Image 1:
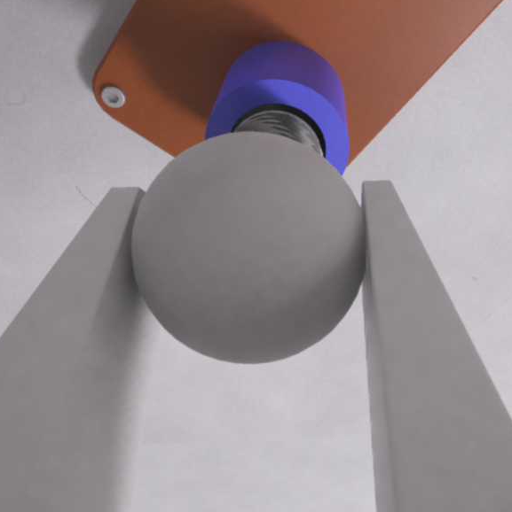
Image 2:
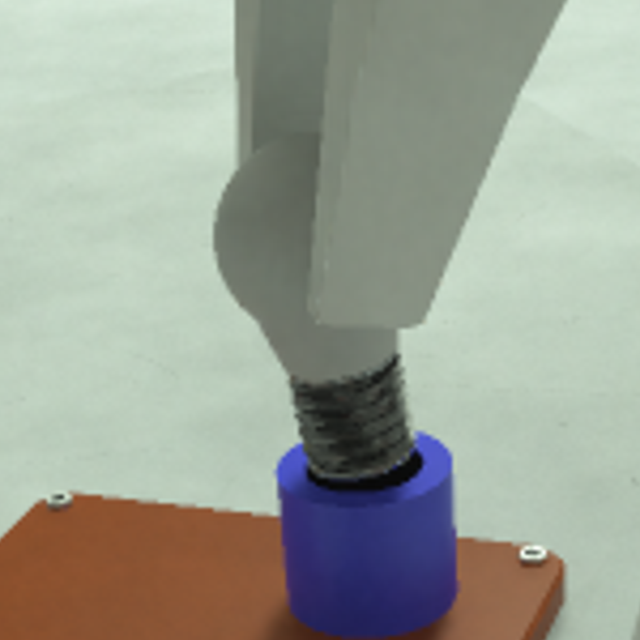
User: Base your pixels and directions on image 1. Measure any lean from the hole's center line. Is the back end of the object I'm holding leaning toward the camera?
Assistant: Yes.

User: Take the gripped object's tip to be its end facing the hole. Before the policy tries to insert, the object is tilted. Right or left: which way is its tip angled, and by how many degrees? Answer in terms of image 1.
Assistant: Right, 1.9 degrees
